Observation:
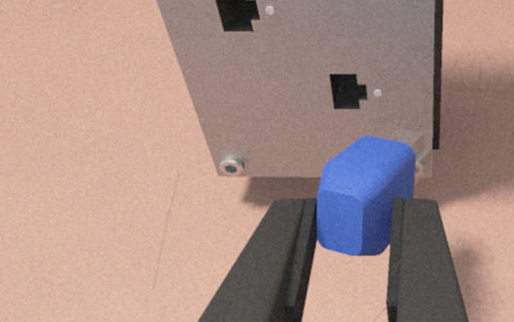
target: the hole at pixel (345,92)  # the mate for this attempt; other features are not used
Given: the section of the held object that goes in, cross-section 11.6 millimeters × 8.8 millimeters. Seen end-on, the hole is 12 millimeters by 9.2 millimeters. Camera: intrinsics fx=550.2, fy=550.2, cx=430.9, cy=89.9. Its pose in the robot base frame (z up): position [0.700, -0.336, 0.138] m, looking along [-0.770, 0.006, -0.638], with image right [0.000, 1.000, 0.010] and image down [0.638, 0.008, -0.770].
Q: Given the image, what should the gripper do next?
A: Swing the held object's back end 22° right and 21° away from the camera, pivoting on its tip. Shift the held object 18 mm left and 2 mm toward the camera. Then guide it straight in.
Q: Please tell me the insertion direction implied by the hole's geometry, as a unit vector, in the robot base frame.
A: [-1.00, 0.00, 0.00]
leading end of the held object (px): (410, 153)
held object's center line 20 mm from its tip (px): (375, 187)
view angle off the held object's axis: 30°
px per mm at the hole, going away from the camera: 2.9
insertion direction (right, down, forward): [0.00, -0.64, 0.77]
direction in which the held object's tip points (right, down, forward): [0.33, -0.26, 0.91]
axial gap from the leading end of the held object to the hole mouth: 17 mm
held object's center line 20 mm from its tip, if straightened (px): (407, 221)
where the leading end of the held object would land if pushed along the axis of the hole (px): (412, 105)
